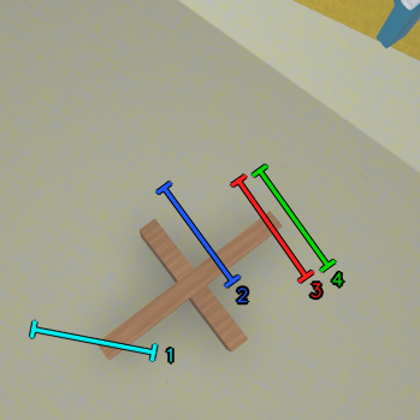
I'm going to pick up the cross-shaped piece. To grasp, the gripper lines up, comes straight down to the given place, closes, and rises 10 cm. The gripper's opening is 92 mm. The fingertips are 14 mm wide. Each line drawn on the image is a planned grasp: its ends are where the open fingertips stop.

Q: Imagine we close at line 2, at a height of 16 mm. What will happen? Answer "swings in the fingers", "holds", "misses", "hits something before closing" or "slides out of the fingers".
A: holds
